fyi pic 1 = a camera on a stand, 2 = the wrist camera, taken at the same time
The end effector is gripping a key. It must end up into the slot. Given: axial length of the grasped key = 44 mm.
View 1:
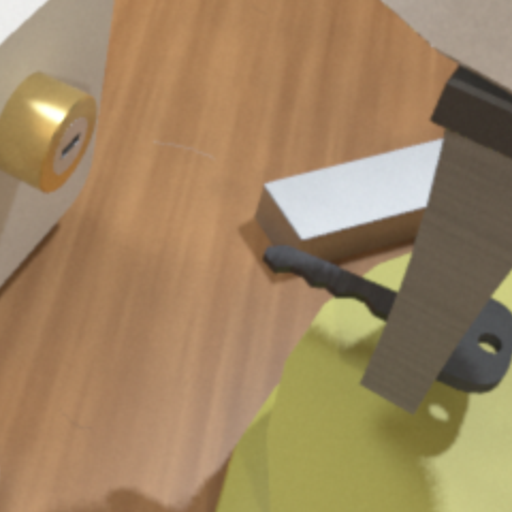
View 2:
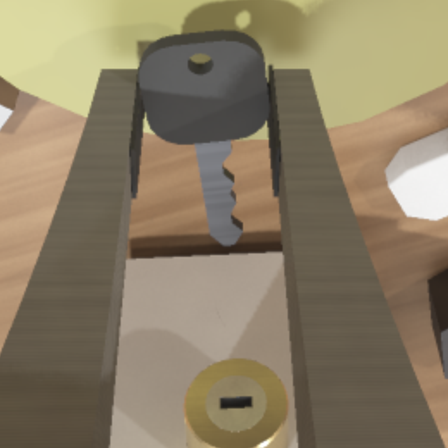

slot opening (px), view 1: [70, 145]
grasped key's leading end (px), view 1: [264, 253]
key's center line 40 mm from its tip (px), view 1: [487, 348]
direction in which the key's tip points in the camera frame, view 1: [-0.87, -0.39, 0.31]
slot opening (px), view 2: [236, 402]
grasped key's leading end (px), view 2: [229, 240]
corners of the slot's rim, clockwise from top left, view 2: [219, 397], [252, 396], [252, 407], [219, 409]
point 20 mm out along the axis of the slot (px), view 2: [233, 335]
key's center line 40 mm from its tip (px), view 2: [200, 58]
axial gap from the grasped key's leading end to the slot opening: 41.4 mm
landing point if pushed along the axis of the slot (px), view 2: [235, 389]
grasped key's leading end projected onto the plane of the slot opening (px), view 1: [69, 155]
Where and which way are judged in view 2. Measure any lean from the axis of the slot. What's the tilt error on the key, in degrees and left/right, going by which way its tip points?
5° right
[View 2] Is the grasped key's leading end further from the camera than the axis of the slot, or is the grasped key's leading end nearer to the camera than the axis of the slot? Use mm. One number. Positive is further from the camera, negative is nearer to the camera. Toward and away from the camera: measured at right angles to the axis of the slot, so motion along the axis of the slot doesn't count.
2.9
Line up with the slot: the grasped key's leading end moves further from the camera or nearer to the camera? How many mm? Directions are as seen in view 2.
nearer, 2.9 mm
